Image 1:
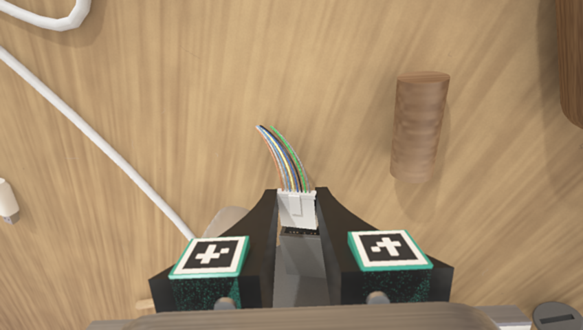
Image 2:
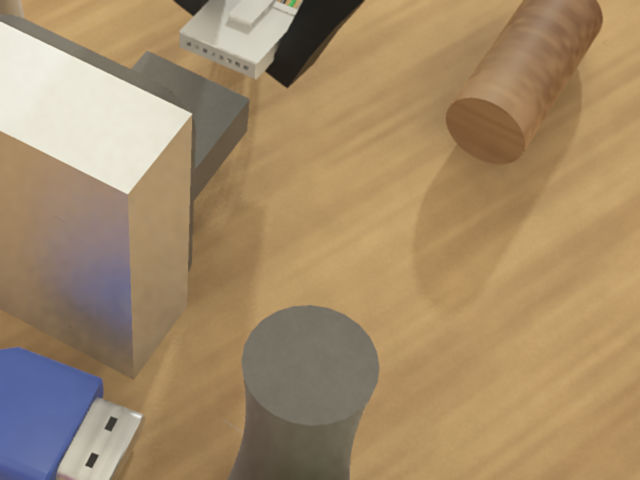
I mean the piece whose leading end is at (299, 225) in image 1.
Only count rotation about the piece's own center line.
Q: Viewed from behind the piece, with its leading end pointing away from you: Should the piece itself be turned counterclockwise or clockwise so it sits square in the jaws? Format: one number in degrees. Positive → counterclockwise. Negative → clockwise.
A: 18

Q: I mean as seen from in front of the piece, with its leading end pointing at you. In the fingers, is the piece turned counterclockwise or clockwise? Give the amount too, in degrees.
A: counterclockwise, 18 degrees

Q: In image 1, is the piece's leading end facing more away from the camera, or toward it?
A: away

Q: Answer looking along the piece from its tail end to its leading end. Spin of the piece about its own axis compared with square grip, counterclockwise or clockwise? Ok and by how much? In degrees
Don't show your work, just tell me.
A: clockwise, 18 degrees

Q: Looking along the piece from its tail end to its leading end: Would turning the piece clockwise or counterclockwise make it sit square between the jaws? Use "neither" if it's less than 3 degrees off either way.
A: counterclockwise
